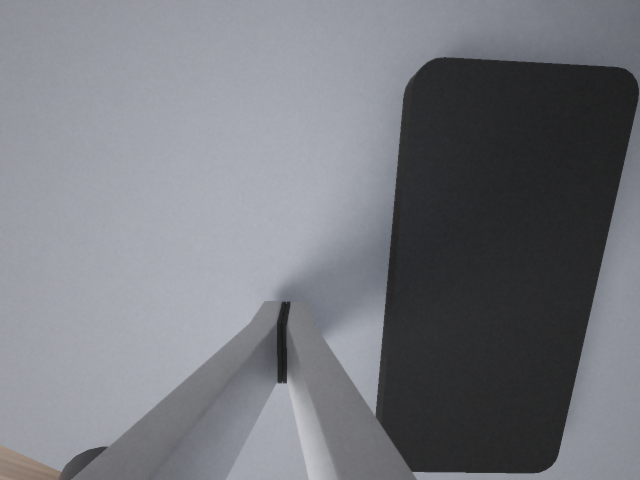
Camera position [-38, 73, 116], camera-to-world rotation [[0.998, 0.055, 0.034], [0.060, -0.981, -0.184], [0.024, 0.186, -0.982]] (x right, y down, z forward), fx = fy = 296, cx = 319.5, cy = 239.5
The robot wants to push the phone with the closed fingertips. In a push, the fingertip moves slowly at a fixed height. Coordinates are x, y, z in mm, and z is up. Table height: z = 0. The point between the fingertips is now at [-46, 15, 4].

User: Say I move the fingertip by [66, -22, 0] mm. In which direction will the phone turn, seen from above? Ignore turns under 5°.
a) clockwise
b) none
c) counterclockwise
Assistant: c
